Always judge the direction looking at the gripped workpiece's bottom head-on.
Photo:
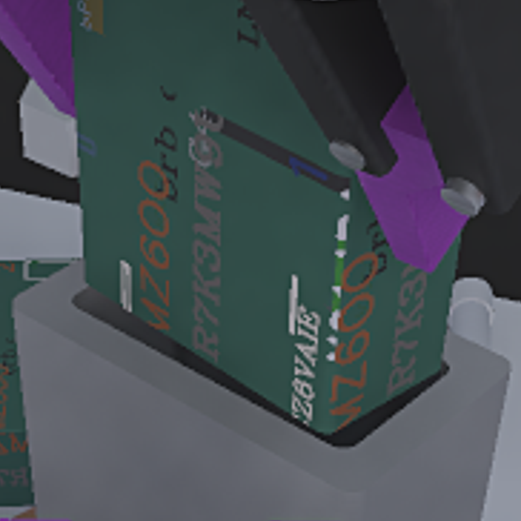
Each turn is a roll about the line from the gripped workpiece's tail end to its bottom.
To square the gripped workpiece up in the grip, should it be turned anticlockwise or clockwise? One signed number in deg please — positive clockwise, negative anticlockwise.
6

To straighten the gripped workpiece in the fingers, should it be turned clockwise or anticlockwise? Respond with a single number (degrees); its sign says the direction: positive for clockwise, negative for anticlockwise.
6
